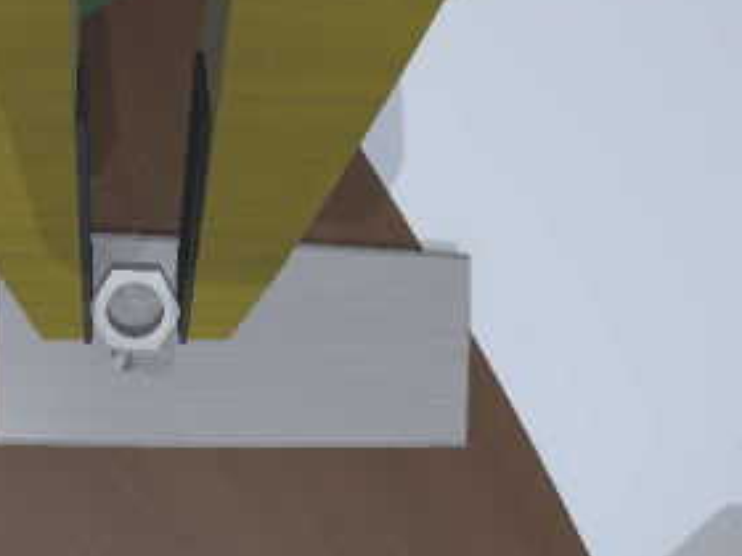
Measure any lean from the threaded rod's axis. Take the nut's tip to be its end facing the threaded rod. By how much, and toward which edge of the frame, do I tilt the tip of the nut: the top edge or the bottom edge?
17.3° toward the bottom edge

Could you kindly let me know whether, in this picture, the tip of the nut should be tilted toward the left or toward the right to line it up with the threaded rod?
The tip should be tilted toward the left.

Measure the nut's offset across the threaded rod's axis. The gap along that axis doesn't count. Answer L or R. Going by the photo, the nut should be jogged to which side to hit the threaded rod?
R

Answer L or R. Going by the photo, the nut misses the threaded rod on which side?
L

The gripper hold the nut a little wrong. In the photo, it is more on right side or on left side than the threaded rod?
Left side

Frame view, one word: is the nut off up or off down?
up

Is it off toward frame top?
Yes

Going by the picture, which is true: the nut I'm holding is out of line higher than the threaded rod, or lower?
higher
